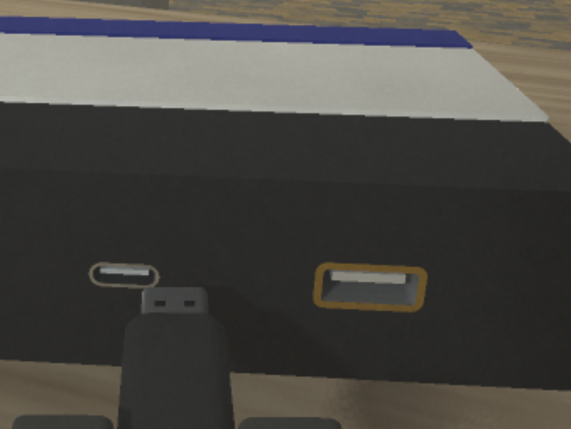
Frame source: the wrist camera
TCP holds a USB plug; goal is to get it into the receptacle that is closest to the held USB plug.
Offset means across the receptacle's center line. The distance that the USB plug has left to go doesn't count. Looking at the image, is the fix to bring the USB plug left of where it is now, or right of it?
The fix is to bring it left.

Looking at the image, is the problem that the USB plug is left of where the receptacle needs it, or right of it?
It's right of it.

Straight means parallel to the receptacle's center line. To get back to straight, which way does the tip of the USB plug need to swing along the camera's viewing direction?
Away from the camera

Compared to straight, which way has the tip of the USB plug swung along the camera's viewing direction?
Toward the camera

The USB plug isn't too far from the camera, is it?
No, it isn't.
